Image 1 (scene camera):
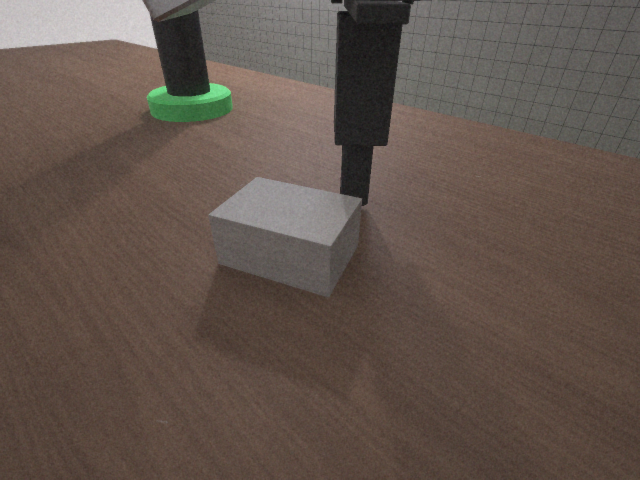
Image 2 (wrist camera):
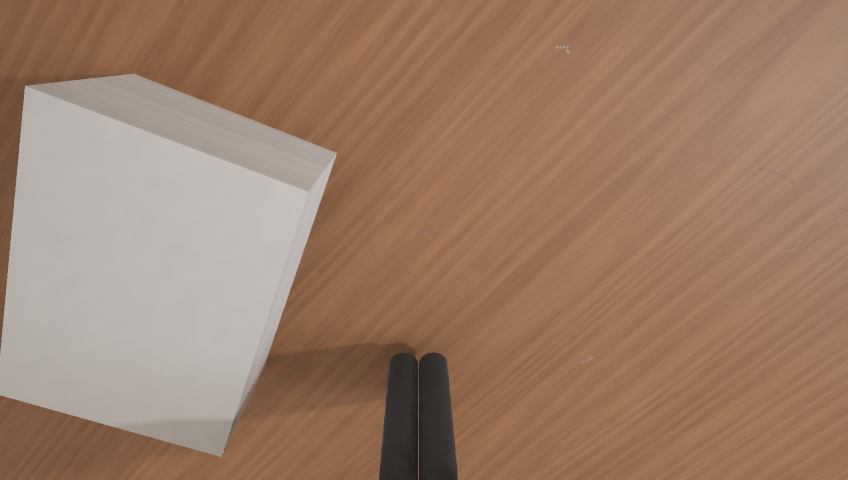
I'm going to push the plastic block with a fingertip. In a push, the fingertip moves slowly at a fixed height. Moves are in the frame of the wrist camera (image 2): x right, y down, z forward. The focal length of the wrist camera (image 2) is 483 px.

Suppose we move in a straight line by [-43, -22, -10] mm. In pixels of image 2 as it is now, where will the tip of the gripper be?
[236, 296]

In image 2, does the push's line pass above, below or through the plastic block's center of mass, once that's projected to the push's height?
Below it

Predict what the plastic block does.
It slides, and turns clockwise by about 10° (seen from above).
